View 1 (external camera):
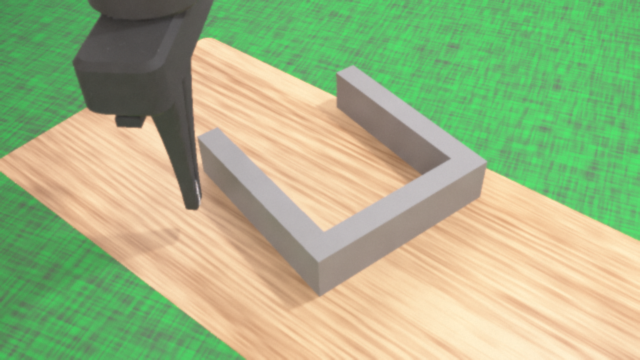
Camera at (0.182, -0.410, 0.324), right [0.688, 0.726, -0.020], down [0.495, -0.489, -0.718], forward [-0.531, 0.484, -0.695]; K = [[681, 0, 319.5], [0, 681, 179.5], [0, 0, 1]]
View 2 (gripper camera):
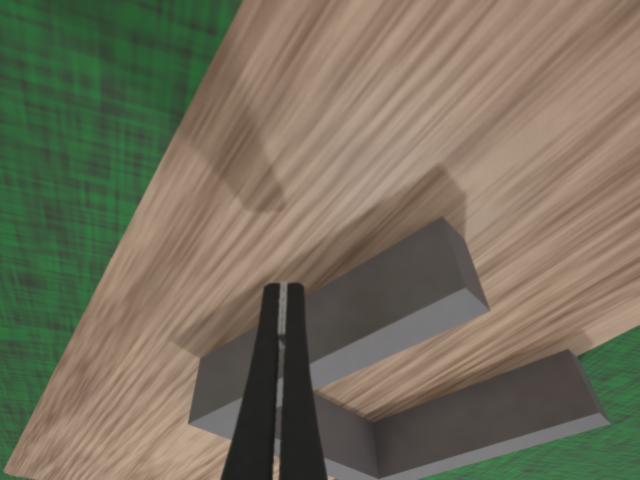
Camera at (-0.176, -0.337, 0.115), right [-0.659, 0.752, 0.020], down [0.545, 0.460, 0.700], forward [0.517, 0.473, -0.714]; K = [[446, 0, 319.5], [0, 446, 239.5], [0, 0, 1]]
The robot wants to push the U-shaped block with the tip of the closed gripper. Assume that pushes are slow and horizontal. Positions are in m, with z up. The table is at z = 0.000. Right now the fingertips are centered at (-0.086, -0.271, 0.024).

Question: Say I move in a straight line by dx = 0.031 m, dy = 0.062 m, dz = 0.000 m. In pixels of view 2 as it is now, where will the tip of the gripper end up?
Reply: (355, 384)

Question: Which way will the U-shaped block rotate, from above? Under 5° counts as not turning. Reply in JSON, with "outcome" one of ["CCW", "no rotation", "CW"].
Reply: {"outcome": "no rotation"}

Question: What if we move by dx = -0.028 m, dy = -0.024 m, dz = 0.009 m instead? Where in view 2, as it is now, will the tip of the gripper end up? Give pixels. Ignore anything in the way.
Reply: (279, 221)

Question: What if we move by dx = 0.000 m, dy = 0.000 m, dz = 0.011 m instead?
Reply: (283, 317)
